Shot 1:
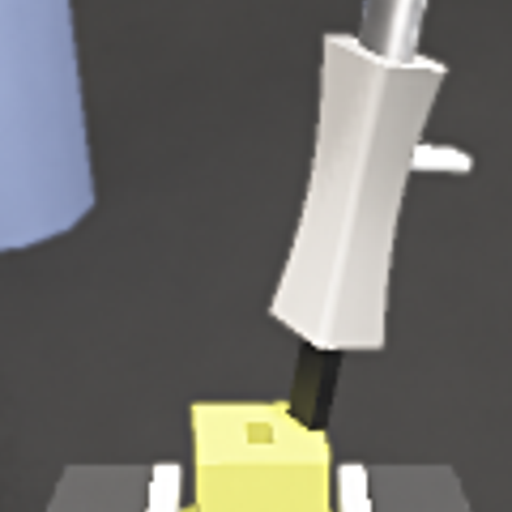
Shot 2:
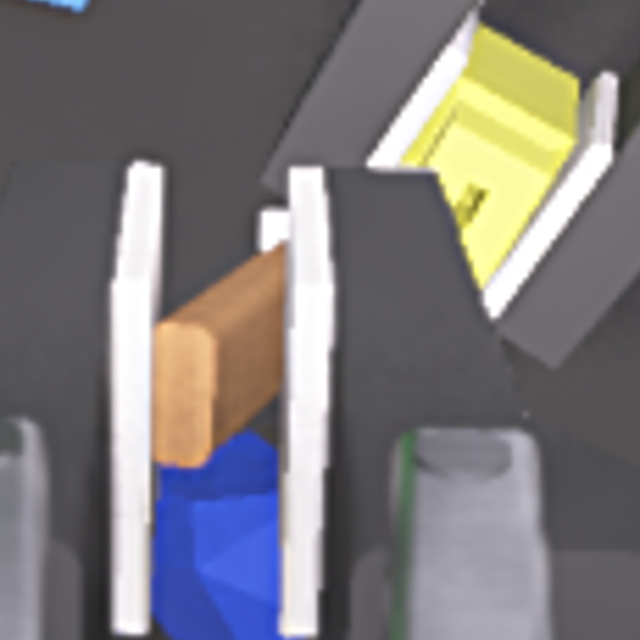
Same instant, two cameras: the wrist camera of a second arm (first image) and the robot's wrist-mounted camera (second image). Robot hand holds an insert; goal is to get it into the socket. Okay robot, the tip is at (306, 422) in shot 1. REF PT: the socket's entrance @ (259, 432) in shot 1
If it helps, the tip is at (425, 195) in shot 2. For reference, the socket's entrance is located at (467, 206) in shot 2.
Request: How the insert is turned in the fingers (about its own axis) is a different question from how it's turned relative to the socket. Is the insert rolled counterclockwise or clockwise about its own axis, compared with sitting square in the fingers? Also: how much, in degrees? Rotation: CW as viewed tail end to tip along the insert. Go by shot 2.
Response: Hard to tell from this view: somewhere between 24 deg clockwise and 9 deg counterclockwise. A closer look or another angle would help.
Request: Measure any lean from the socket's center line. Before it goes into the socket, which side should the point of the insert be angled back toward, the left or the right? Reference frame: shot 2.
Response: It should be angled back toward the left.
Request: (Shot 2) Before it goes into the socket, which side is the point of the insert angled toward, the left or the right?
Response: It's angled toward the right.
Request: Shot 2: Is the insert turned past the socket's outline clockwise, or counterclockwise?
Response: counterclockwise
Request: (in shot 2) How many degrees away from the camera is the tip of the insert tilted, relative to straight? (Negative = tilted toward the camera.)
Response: 4°
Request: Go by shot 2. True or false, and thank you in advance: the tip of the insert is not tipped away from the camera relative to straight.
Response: False
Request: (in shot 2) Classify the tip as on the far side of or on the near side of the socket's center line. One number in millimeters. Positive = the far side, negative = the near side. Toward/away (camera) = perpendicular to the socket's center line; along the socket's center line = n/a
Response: -0.3
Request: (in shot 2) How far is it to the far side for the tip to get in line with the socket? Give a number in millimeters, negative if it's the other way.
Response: 0.3
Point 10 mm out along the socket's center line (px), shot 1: (260, 308)
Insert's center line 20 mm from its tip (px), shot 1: (359, 170)
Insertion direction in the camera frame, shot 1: [0.00, 0.88, 0.47]
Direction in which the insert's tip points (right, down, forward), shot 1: [-0.18, 0.87, 0.47]
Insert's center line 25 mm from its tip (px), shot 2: (355, 252)
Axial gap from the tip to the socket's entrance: 0.4 mm
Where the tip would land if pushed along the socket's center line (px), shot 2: (425, 194)
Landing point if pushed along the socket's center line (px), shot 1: (305, 427)
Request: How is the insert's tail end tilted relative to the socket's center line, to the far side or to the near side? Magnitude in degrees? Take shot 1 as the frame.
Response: 0 deg
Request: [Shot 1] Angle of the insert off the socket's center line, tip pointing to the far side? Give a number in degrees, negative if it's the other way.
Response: 0
